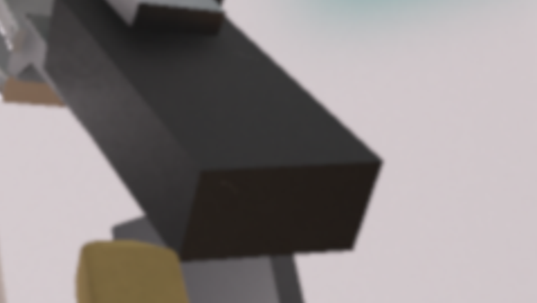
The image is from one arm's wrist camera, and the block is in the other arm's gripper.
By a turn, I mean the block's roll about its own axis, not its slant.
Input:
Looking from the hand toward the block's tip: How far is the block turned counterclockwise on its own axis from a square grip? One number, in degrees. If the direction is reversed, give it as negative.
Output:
-7
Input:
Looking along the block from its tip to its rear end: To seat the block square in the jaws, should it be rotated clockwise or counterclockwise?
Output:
clockwise
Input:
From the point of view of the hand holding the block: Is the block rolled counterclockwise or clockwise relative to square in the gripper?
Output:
clockwise
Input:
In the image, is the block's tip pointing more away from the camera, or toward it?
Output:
toward
